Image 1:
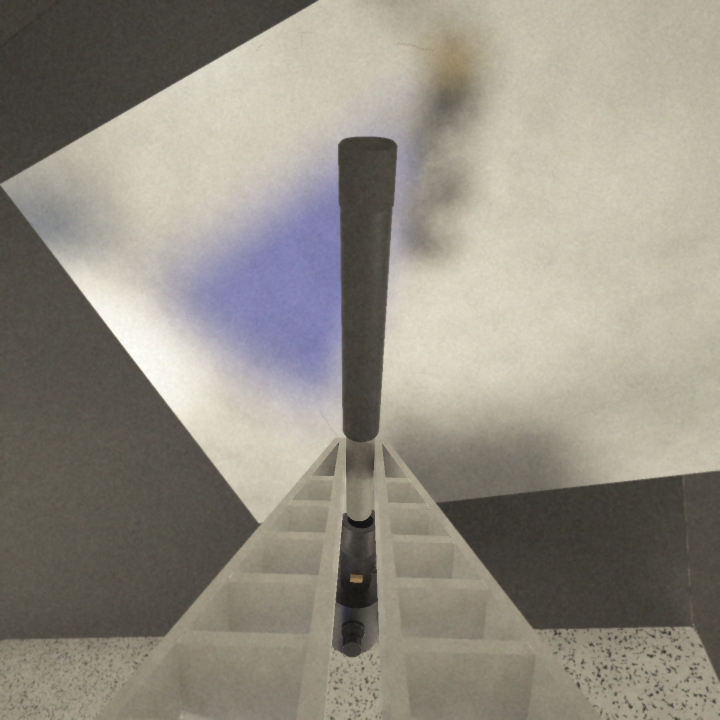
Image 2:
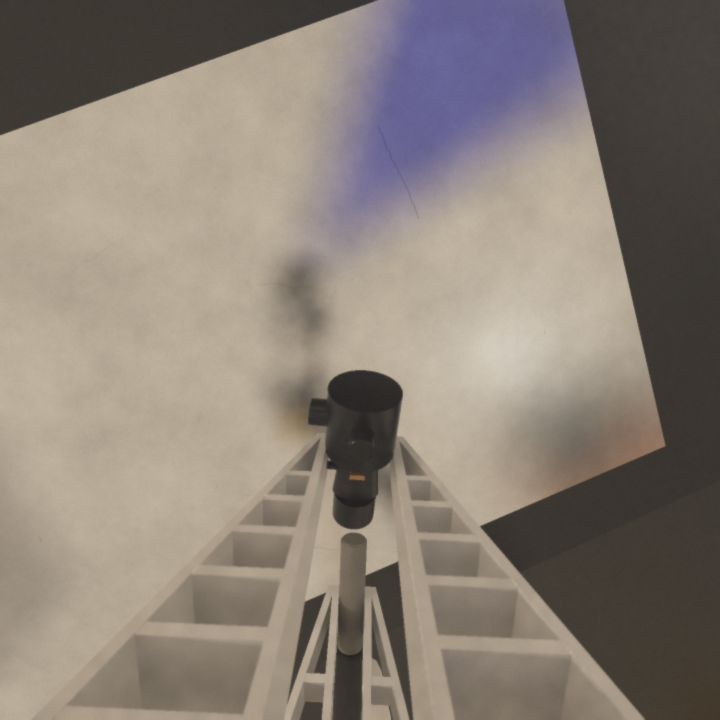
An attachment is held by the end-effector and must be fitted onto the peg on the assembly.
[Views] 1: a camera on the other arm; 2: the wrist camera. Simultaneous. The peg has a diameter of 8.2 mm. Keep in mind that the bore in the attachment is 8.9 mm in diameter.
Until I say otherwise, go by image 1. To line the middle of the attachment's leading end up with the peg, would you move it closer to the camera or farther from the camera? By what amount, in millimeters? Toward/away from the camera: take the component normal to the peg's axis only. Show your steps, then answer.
Image 1: leading end at (360, 520), peg at (358, 510)
Image 2: leading end at (353, 512), peg at (353, 538)
Let g be the gap along the axis, d the offset away from image 1's camera, and s the offset to the right in image 1
s ≈ 0.6 mm
In image 1 it looks 2.9 mm out along the axis: 0.56 g - 0.83 d = 2.9
In image 2 it looks 7.4 mm out along the axis: 0.86 g + 0.51 d = 7.4
Solving: g = 7.6 mm, d = 1.7 mm
Answer: closer, 1.7 mm

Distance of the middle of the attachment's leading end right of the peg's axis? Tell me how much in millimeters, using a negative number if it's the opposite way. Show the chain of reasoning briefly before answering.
Leading end at (360, 520), peg at (358, 510)
Gap along the axis ≈ 7.6 mm
Pushed straight on, it lands at (360, 506)
Its miss has a component of 1.9 px right
Scale that way ≈ 3.09 px/mm
Offset = 1.9 / 3.09 = 0.6 mm
Answer: 0.6

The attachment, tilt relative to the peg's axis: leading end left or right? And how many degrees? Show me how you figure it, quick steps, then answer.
Leading end at (360, 520)
30 mm back along its center line: (354, 593)
If it were straight, that would be at (359, 565)
The difference has a component of 3.8 px left
At about 2.73 px/mm, that's 3.8 / 2.73 = 1.4 mm
Its back end leans asin(1.4 / 30) = 3° that way, so its leading end points right
Answer: right, 3°

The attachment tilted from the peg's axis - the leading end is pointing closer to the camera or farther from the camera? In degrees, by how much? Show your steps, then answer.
Leading end at (360, 520)
30 mm back along its center line: (354, 593)
If it were straight, that would be at (359, 565)
The difference has a component of 30.7 px closer to the camera
At about 2.76 px/mm, that's 30.7 / 2.76 = 11.1 mm
Its back end leans asin(11.1 / 30) = 22° that way, so its leading end points farther from the camera
Answer: farther, 22°
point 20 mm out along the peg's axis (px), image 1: (358, 544)
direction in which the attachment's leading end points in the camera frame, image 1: [0.07, -0.96, -0.26]
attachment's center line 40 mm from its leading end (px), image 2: (363, 409)
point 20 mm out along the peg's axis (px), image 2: (356, 477)
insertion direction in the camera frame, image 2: [-0.04, 0.99, 0.14]
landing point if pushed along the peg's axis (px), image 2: (352, 535)
